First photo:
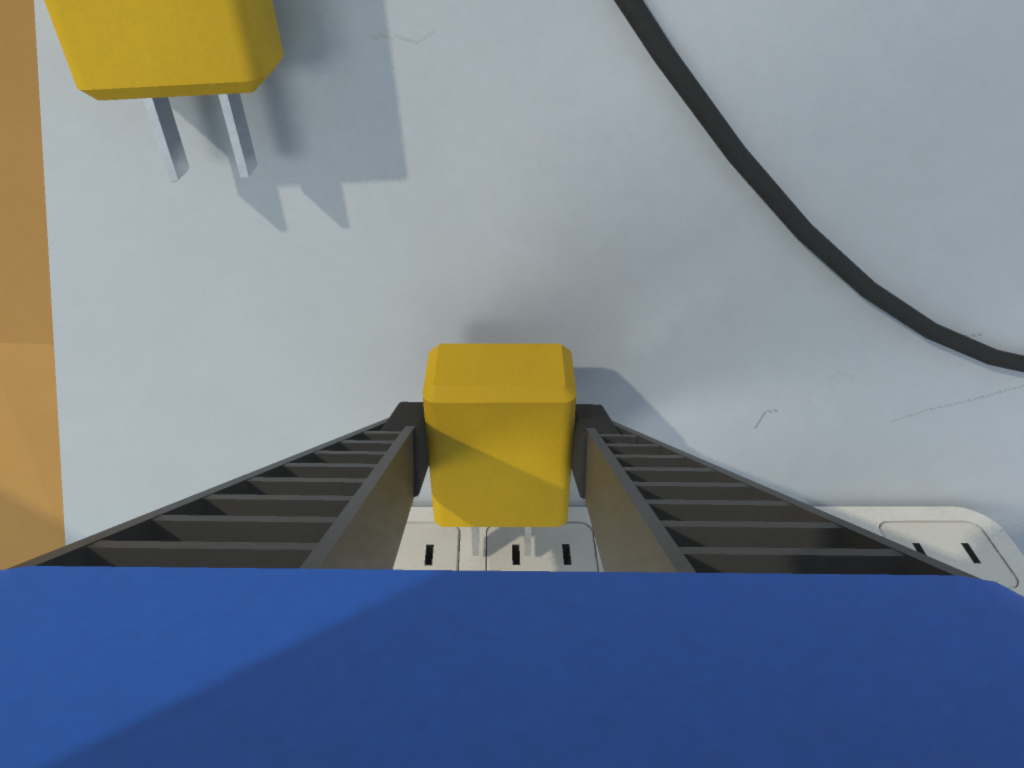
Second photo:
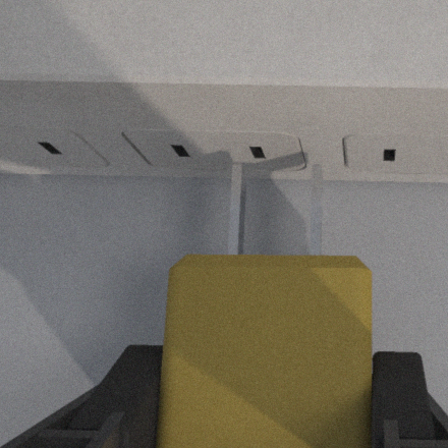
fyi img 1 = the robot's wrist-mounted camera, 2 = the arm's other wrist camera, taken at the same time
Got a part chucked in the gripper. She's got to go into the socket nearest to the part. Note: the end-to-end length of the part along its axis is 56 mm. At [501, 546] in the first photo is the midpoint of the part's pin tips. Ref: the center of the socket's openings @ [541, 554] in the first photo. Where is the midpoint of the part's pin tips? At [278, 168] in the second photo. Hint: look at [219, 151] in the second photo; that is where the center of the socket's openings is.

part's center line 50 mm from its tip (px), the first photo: [499, 387]
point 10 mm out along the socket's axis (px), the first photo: [543, 526]
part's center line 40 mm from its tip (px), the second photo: [269, 424]
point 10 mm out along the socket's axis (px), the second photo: [214, 211]
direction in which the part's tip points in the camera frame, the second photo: [0.01, -0.96, 0.29]
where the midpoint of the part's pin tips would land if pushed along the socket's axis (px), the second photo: [279, 153]
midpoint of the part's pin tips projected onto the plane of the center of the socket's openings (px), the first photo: [501, 553]
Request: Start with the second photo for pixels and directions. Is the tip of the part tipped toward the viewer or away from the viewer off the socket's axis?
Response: away
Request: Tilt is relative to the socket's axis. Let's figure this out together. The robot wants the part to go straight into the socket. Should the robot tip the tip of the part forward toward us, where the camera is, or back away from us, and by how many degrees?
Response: Forward toward us, 1.6 degrees.
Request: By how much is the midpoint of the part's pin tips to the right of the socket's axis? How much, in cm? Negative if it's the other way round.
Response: 0.99
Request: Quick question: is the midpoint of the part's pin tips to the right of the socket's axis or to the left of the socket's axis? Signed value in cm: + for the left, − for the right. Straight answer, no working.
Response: -0.99
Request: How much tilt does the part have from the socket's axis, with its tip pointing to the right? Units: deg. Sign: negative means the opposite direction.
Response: -0.8
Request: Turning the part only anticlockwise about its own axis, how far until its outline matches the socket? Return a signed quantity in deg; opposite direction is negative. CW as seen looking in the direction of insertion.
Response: 1.0
